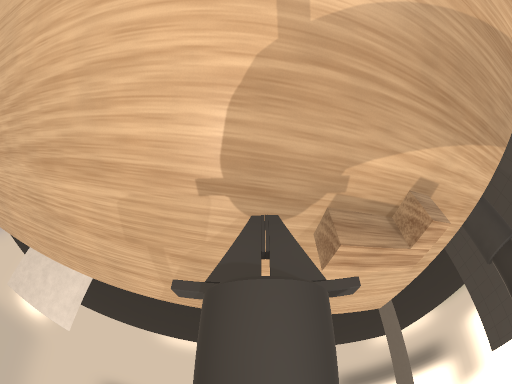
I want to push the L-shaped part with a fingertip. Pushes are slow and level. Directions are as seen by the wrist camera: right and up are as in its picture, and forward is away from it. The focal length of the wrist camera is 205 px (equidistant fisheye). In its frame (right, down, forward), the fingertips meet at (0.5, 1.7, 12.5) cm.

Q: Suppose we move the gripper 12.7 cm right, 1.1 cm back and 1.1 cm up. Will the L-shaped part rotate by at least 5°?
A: Yes

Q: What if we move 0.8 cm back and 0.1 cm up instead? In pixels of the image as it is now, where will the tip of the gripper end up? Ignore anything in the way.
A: (265, 220)
